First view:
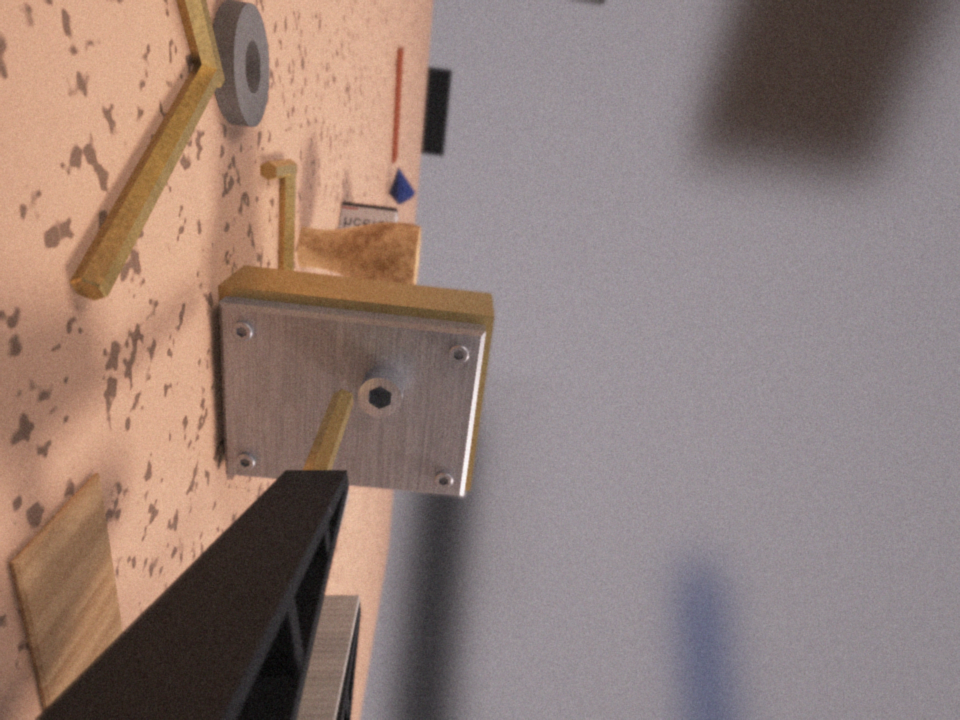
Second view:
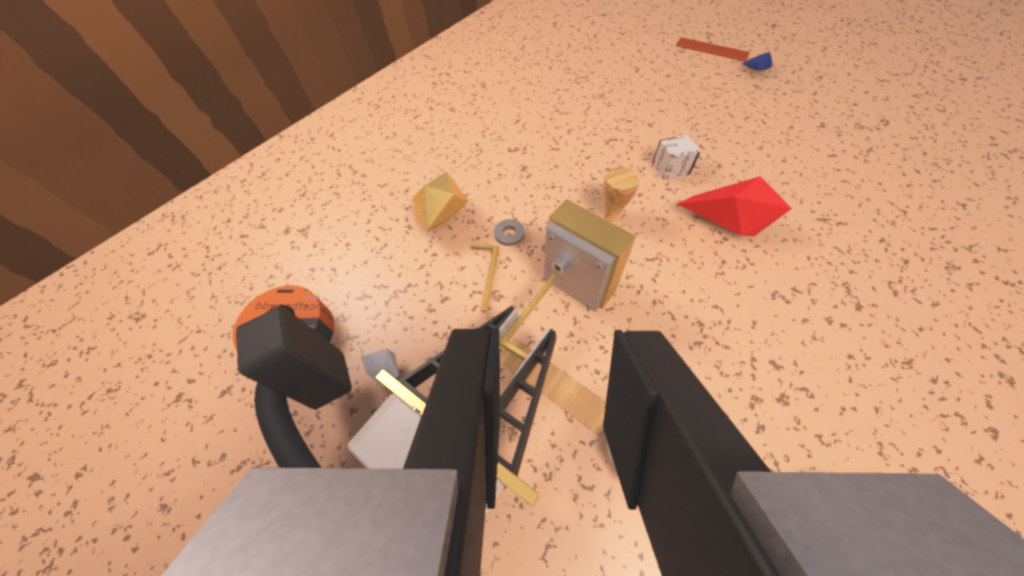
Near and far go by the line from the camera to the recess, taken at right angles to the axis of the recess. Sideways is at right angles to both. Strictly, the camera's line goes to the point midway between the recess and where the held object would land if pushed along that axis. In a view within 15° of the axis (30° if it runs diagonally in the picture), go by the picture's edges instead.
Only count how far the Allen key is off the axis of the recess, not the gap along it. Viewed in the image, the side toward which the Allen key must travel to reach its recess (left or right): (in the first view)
Right

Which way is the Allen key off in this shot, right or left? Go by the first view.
It's off to the left.

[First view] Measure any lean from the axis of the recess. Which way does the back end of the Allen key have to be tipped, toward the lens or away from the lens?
Toward the lens

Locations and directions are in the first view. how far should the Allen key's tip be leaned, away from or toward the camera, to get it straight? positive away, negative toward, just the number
+3°

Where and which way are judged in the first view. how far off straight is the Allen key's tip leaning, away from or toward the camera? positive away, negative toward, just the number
-3°

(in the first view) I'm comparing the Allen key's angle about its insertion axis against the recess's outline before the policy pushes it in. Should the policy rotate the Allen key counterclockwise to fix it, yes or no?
No.
